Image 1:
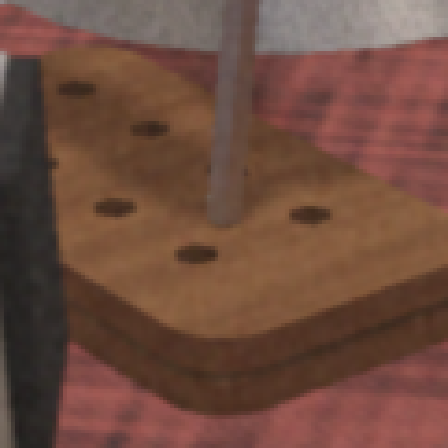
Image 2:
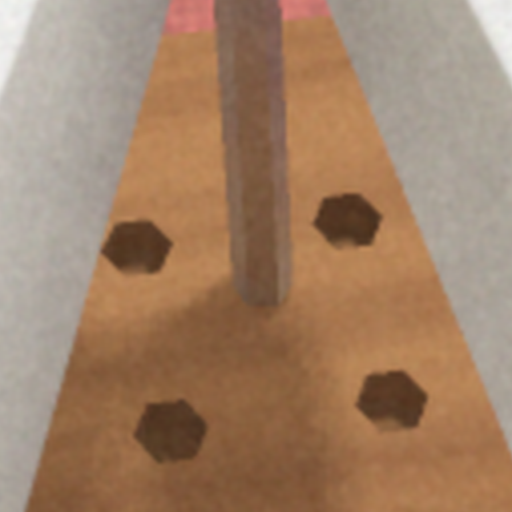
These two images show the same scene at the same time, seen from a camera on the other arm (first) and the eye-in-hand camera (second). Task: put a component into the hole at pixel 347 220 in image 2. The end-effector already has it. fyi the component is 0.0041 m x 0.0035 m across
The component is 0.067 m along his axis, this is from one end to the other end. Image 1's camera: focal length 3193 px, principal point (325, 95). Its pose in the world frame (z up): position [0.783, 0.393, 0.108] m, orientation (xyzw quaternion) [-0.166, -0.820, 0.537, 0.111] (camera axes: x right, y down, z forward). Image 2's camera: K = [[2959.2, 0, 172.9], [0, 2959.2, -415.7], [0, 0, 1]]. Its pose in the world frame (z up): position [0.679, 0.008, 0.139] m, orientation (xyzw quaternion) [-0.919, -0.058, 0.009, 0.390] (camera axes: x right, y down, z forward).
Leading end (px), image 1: (223, 218)
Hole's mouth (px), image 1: (196, 254)
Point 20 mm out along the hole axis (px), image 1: (193, 71)
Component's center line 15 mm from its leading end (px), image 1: (235, 84)
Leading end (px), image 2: (262, 285)
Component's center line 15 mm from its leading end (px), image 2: (255, 150)
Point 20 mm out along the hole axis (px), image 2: (369, 43)
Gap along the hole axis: 0.3 mm
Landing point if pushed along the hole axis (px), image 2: (262, 288)
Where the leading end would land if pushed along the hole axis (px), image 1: (223, 221)
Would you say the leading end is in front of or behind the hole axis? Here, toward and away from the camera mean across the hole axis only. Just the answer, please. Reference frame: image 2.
In front
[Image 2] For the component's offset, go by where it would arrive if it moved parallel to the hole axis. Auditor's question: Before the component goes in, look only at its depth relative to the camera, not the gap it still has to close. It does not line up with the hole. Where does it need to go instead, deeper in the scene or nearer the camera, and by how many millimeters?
Deeper in the scene, 6.1 mm
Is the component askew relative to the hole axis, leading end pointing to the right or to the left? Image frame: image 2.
Right
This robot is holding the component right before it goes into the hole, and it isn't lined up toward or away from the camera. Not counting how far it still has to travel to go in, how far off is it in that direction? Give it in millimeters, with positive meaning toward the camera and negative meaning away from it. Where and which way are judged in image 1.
-7.5 mm
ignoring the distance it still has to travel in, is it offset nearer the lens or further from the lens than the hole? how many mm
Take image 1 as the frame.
further from the lens, 7.5 mm
